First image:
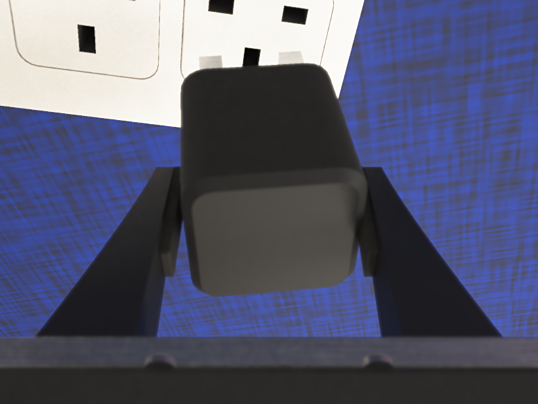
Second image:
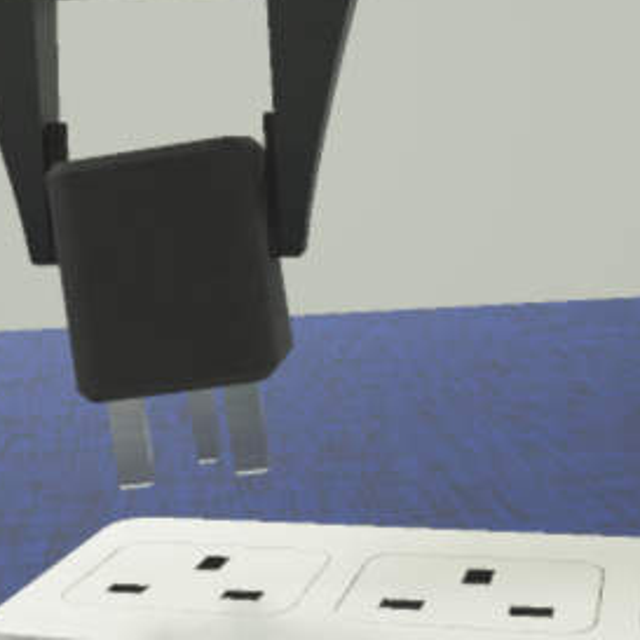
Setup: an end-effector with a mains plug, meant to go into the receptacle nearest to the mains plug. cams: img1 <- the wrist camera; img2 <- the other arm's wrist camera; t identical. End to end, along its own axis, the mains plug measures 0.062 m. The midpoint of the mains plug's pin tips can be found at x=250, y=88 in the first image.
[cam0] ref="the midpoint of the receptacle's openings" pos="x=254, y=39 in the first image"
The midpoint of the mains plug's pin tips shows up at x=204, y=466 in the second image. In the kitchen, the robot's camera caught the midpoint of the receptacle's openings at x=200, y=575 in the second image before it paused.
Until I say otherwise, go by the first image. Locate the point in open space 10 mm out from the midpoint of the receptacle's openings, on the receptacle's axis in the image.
x=253, y=55
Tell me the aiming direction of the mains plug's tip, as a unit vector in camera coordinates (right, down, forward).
[-0.11, -0.68, 0.72]
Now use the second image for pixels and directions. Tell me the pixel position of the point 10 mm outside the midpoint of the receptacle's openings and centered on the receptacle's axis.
x=197, y=521
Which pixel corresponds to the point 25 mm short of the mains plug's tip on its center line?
x=184, y=336
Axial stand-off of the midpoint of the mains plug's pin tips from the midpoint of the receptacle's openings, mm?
18.8 mm
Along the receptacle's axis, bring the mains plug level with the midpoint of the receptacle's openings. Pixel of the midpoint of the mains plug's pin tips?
x=209, y=565
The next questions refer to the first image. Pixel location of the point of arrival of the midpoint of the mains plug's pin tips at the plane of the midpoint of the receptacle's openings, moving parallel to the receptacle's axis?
x=252, y=56
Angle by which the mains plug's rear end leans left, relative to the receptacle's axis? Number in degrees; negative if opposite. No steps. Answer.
-6
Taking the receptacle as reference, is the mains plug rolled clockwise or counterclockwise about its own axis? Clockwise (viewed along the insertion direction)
Counterclockwise
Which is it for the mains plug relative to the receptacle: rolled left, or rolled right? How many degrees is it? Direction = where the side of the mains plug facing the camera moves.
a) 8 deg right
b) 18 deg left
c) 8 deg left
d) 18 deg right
c
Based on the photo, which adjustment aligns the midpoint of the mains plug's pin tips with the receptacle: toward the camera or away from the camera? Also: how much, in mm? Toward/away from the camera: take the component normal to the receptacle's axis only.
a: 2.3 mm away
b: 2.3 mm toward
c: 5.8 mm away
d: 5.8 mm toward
d
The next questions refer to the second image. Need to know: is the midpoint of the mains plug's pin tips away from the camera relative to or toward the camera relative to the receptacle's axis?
Away
